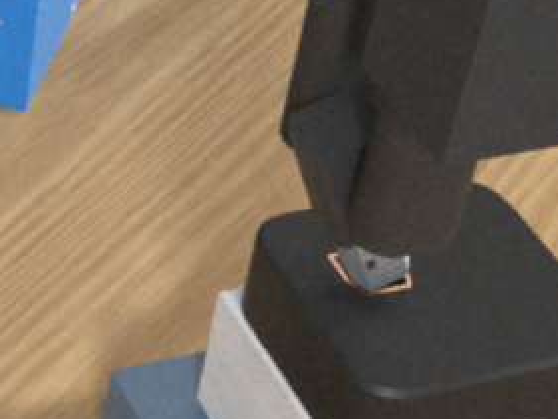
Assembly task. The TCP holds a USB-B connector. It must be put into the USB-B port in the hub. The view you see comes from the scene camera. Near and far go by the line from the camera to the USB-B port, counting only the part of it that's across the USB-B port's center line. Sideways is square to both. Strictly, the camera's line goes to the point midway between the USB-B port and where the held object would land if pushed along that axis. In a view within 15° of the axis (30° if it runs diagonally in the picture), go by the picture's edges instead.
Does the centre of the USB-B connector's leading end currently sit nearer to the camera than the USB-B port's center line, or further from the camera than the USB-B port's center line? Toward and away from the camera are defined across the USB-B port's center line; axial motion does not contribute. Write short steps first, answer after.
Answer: Bottom at (378, 265), USB-B port at (373, 270)
Gap along the axis ≈ 3.2 mm
Pushed straight in, it lands at (373, 282)
Its miss has a component of 12.5 px nearer to the camera
Scale that way ≈ 4.79 px/mm
Offset = 12.5 / 4.79 = 2.6 mm
Answer: Nearer
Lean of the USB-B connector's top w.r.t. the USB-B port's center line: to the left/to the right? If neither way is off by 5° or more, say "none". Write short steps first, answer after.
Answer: Bottom at (378, 265)
30 mm back along its center line: (337, 125)
If it were straight, that would be at (426, 93)
The difference has a component of 76.6 px to the left
At about 8.24 px/mm, that's 76.6 / 8.24 = 9.3 mm
Its top leans asin(9.3 / 30) = 18° that way, so its bottom points to the right
Answer: Left
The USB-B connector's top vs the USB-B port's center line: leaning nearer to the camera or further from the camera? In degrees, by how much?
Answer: Nearer, 15°
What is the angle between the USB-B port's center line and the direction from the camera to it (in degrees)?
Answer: 49°
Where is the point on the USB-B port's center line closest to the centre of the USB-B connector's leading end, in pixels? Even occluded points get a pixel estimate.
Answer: (378, 253)
